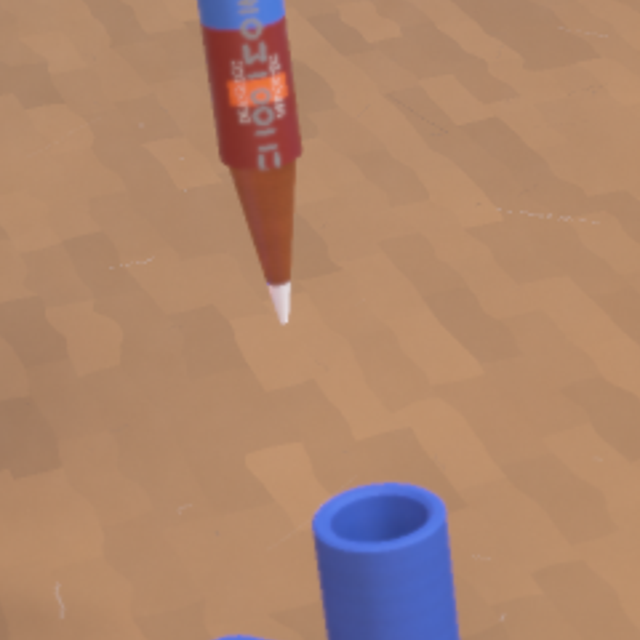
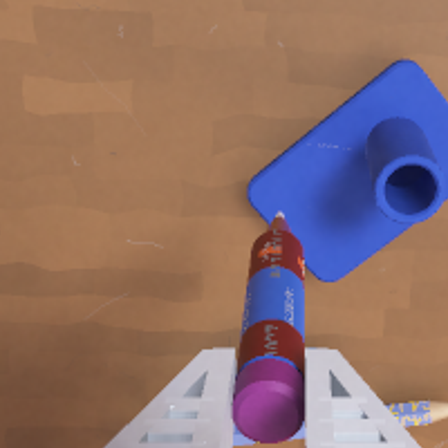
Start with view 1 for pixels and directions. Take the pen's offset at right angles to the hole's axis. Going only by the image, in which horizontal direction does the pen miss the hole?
Leftward
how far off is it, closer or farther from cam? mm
farther, 29.6 mm
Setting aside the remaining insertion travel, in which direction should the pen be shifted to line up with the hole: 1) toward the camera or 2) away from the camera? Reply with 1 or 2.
1
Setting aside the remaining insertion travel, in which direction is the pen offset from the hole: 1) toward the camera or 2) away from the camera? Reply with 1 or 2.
2
